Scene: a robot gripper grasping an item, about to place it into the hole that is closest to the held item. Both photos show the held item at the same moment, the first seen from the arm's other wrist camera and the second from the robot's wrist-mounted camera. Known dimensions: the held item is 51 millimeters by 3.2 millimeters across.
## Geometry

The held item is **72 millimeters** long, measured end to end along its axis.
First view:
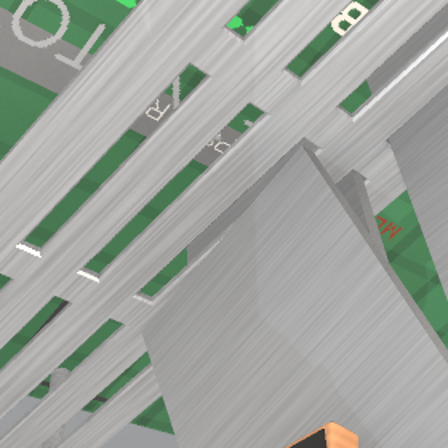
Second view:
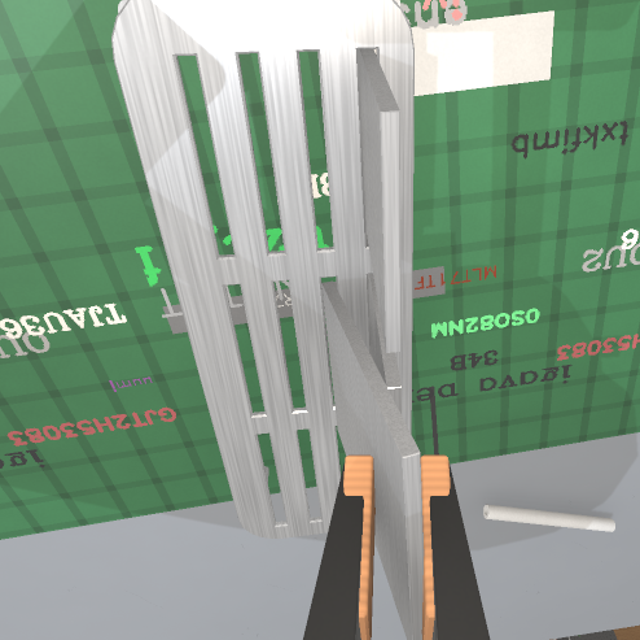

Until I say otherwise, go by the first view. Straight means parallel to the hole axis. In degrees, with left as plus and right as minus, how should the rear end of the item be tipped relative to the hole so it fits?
+15°
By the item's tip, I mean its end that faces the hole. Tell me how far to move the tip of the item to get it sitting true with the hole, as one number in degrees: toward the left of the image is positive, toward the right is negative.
-15°
